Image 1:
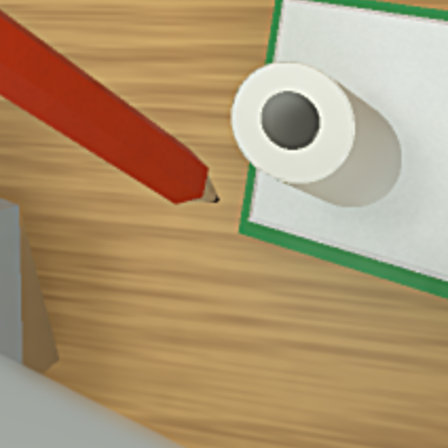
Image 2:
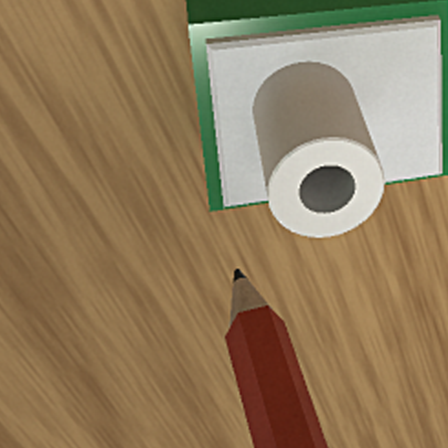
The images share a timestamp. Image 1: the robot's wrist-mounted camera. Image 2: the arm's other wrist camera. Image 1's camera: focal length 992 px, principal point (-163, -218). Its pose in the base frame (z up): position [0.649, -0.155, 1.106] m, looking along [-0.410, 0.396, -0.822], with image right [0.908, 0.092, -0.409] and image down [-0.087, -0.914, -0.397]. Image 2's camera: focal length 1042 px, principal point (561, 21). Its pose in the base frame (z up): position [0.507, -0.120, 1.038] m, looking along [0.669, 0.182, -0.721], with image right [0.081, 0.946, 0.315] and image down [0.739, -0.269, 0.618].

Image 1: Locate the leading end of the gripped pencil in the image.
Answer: (216, 199)
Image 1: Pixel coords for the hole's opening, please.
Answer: (289, 120)
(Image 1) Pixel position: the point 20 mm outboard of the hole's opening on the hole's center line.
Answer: (248, 95)
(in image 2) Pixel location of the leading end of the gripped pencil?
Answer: (237, 270)
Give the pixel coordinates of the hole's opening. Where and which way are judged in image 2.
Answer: (327, 189)
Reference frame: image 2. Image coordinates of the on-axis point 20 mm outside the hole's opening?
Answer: (346, 257)
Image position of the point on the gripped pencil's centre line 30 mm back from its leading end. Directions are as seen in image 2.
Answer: (279, 408)
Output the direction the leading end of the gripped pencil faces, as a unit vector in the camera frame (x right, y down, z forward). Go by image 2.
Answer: [-0.43, -0.38, 0.82]
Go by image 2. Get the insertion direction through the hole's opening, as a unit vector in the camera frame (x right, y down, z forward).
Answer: [-0.34, -0.39, 0.86]
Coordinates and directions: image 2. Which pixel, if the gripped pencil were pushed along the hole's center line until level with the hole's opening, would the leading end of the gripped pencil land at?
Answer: (228, 195)
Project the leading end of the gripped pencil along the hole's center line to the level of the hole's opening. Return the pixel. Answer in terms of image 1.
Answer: (264, 216)
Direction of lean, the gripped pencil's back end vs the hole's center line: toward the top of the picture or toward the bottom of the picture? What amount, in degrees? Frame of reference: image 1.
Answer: up, 5.7°
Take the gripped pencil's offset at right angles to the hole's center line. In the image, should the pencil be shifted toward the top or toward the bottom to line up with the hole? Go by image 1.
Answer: Toward the top
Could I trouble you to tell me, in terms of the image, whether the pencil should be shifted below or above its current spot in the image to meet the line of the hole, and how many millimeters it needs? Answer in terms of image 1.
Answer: Above, 16.2 mm
